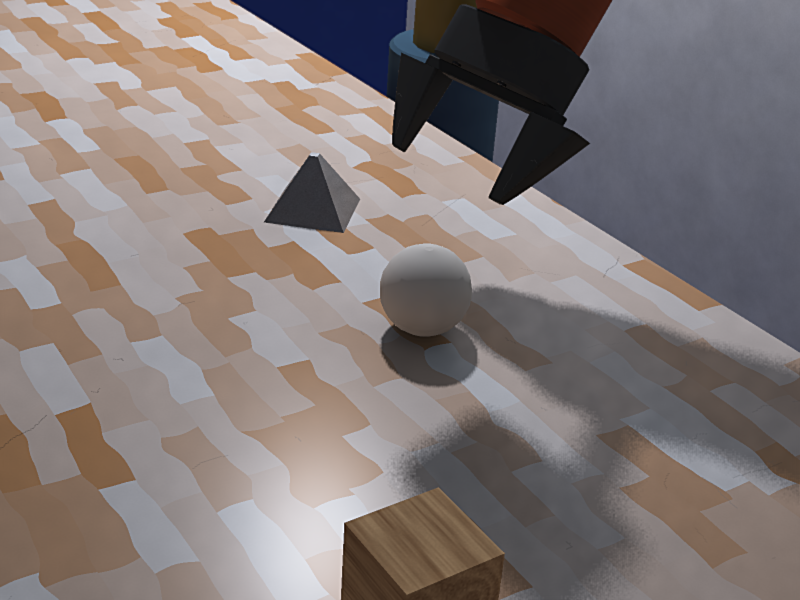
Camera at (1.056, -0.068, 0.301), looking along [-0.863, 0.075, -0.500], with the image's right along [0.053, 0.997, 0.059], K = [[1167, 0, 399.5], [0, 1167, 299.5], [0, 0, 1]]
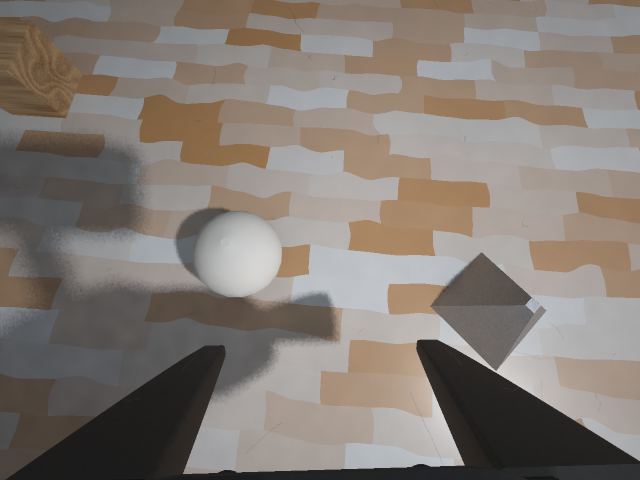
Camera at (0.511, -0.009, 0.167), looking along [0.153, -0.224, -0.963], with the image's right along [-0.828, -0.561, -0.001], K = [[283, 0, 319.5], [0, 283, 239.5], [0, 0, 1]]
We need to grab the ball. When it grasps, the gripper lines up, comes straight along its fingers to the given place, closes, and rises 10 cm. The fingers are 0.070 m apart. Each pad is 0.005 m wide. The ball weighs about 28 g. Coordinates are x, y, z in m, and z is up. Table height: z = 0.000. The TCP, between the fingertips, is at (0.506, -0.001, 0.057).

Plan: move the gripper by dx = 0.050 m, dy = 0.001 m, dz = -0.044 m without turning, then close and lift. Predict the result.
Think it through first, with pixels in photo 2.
Open fingertips: (179, 288) and (308, 284)
Their height above the table: 0.013 m
Way in: clear.
The fingers overlap it by 0.014 m from their tips.
They only catch its edge, so the first finger pushes it aside.
Answer: A finger catches its edge, and pushes it aside.
